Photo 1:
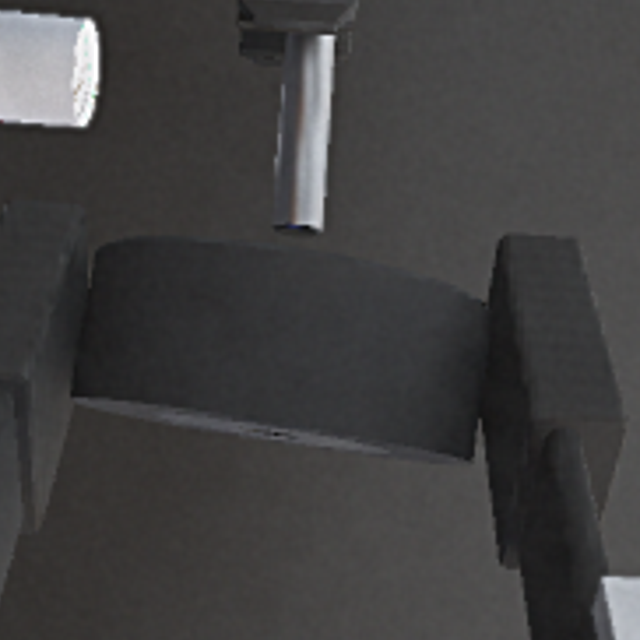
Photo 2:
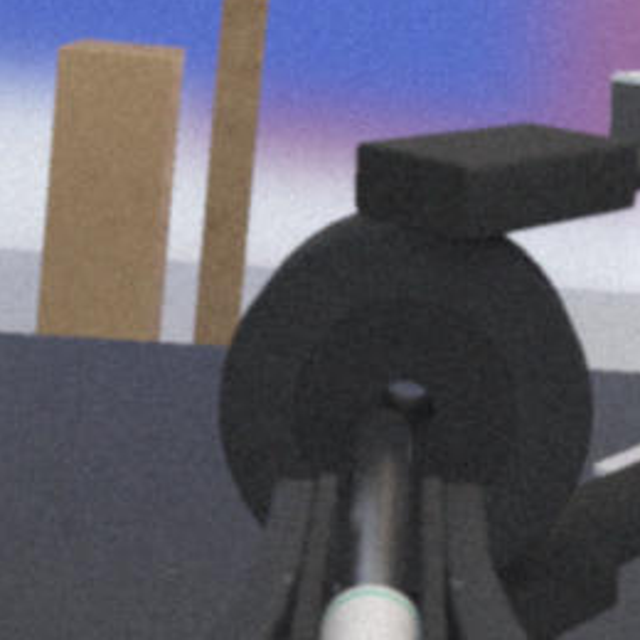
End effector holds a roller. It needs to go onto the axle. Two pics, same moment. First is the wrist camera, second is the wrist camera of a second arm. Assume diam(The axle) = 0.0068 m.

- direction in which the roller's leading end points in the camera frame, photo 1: [0.16, -0.98, 0.13]
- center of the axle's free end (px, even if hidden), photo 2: (385, 430)
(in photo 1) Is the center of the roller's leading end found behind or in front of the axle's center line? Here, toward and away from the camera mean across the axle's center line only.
in front
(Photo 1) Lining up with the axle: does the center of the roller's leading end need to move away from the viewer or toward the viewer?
away
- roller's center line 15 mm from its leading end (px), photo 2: (408, 381)
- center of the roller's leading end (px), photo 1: (293, 283)
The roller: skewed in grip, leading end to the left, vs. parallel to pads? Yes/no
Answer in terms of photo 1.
no
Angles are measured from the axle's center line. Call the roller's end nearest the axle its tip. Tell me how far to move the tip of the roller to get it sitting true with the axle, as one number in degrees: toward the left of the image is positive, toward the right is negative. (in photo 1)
5°
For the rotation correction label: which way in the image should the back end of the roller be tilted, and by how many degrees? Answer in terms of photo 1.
Right, 5°
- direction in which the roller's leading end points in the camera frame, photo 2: [-0.01, 0.01, -1.00]
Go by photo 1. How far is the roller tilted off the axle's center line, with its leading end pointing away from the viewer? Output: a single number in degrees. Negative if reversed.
1
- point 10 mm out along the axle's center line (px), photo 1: (291, 306)
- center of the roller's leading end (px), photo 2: (405, 410)
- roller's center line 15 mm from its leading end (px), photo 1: (275, 396)
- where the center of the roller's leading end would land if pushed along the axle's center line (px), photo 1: (297, 229)
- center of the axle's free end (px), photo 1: (296, 233)
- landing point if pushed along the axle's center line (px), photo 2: (404, 431)
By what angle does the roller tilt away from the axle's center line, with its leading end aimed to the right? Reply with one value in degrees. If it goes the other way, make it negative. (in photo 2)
-1
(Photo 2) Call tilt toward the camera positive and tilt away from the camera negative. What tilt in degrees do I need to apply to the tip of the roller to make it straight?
-5°
